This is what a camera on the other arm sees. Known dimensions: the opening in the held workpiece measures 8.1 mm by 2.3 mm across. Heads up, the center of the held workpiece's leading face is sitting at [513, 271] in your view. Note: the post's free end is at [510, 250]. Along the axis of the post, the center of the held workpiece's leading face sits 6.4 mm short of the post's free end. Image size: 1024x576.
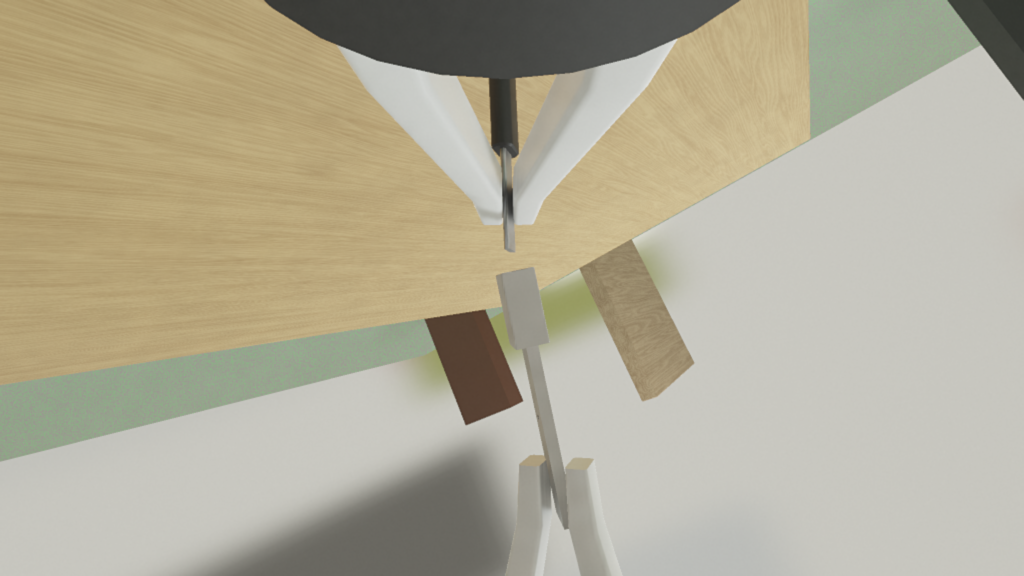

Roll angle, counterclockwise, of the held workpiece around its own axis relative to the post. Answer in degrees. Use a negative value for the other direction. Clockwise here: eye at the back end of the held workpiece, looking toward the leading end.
-23
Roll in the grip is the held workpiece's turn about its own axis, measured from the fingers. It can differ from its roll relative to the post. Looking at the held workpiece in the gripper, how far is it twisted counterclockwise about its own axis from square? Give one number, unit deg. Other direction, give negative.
-29
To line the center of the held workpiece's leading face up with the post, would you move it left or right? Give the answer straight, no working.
left
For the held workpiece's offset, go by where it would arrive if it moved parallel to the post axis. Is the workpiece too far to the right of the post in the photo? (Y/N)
Y
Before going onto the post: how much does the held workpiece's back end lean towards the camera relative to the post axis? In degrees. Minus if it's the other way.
-7
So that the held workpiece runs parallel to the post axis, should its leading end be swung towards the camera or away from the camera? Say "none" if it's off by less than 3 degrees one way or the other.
away
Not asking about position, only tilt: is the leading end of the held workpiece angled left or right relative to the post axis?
left
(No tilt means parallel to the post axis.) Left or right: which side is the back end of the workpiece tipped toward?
Right
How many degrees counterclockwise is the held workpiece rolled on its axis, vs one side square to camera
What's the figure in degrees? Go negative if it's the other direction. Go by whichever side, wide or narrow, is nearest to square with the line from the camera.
-8
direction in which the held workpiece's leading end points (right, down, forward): [-0.21, -0.98, -0.02]
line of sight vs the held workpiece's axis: 89 degrees
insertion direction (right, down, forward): [-0.04, -0.99, 0.11]
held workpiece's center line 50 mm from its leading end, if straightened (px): [521, 431]
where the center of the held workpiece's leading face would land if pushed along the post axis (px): [512, 251]
